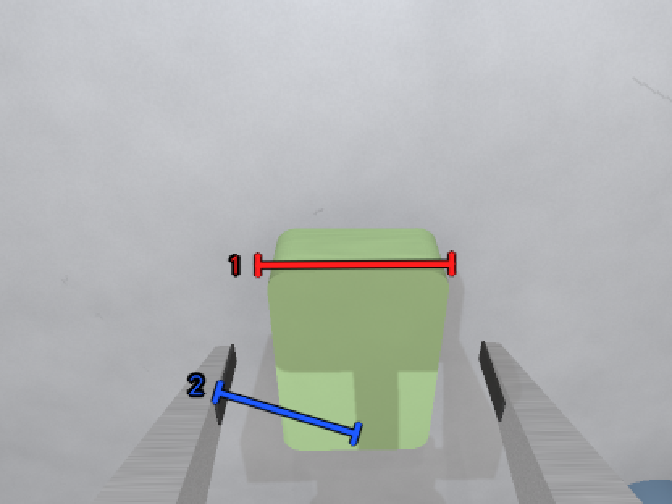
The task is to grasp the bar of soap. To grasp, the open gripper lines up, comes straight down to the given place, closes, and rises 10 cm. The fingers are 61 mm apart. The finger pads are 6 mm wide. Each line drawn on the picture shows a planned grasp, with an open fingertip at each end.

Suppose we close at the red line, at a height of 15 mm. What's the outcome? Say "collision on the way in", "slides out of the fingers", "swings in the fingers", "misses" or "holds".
holds
